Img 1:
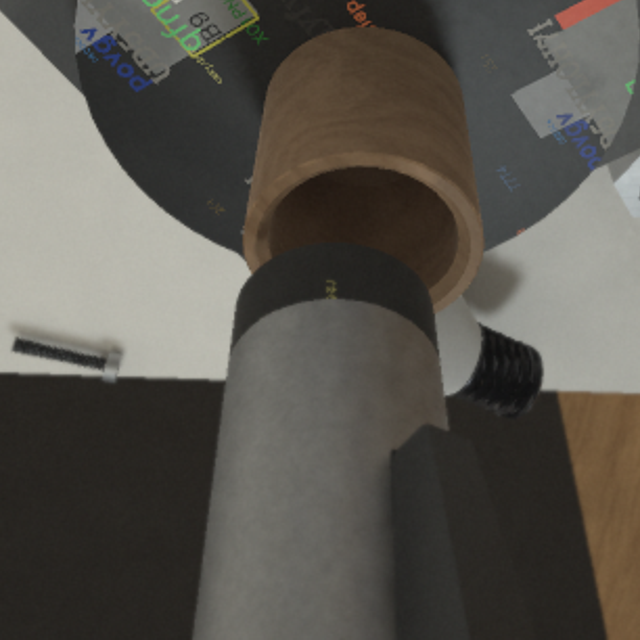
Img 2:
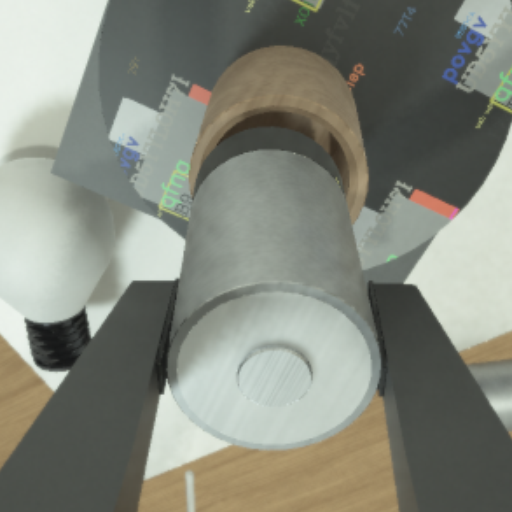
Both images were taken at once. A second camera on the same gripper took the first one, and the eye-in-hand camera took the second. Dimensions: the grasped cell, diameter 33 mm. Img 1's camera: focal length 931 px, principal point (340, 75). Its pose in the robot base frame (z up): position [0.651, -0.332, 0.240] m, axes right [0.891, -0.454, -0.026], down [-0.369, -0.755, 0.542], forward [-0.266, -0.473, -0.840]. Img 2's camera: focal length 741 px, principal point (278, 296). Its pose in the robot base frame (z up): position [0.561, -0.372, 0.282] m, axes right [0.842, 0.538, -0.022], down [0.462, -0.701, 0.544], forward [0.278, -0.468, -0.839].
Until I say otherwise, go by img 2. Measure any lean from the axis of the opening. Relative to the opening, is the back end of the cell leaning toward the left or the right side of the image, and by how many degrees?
Toward the right side, 2.7 degrees
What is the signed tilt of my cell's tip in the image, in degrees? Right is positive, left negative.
-2.7°
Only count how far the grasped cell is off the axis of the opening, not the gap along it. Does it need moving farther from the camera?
Yes.
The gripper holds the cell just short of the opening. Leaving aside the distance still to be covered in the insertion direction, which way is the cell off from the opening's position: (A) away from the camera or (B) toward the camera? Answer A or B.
B
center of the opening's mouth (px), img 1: (362, 249)
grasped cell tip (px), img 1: (334, 317)
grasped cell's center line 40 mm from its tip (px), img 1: (333, 544)
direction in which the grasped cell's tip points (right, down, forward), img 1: [0.00, -0.51, 0.86]
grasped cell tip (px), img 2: (268, 197)
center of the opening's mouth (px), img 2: (278, 184)
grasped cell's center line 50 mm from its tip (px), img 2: (273, 331)
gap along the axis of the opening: 17 mm
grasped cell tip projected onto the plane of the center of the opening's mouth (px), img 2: (271, 167)
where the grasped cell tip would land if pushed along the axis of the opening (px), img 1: (337, 245)
